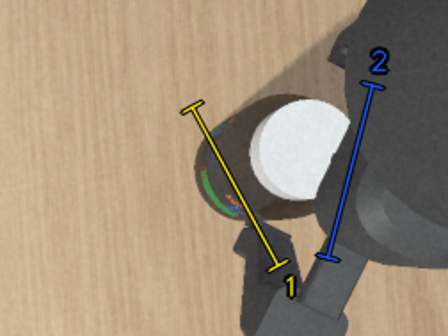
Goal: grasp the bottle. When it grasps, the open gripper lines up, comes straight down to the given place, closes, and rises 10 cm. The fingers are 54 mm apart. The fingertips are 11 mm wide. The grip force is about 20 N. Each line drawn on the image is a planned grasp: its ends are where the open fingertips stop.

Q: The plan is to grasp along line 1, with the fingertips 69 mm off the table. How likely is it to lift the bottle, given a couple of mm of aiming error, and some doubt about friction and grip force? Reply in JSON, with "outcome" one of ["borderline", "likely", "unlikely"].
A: {"outcome": "unlikely"}
